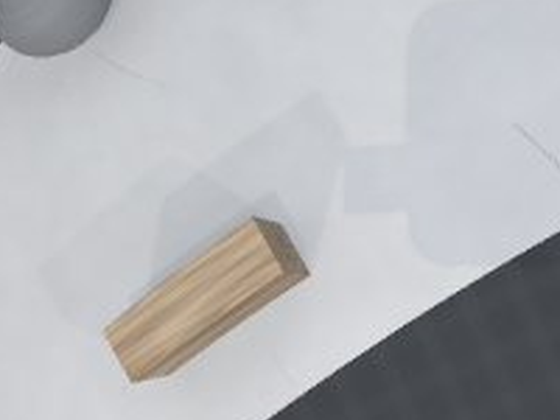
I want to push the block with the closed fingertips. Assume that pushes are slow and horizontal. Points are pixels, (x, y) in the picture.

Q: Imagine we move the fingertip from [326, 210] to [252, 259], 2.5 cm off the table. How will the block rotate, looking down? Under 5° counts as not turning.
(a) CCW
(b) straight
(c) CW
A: b
